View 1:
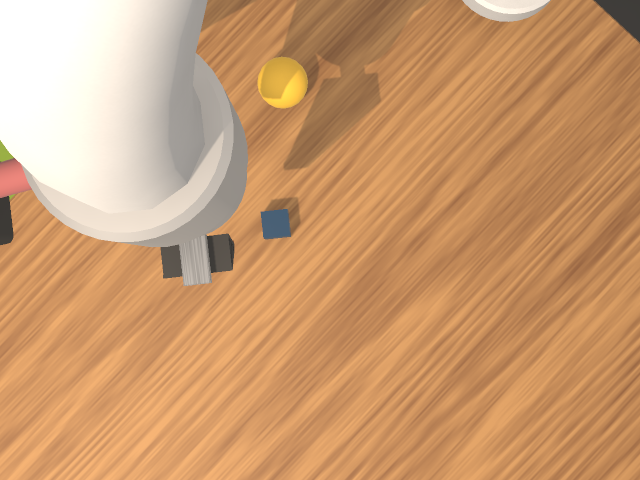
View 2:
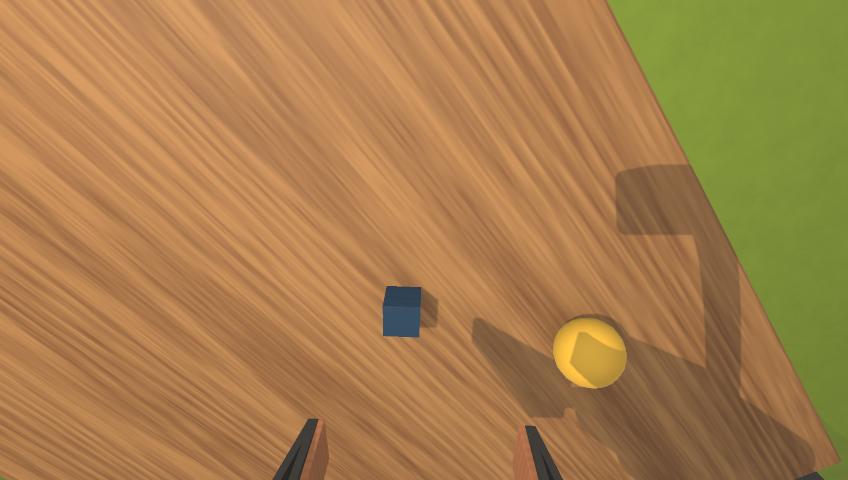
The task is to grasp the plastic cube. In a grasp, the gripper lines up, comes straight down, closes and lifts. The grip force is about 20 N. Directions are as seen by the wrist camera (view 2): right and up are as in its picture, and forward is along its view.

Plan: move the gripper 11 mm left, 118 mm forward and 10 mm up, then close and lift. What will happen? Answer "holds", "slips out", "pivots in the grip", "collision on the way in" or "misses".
holds
